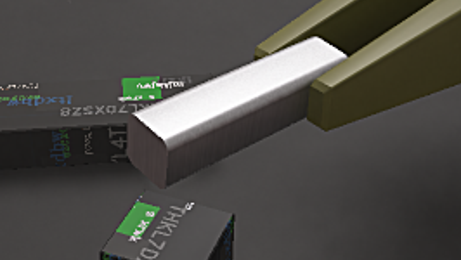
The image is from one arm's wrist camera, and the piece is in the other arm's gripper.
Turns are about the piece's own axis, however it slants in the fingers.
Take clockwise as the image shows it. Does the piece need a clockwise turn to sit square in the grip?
No

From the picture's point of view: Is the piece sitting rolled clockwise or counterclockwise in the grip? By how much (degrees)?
5° clockwise

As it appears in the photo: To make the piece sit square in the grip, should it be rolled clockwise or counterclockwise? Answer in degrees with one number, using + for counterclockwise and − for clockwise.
+5
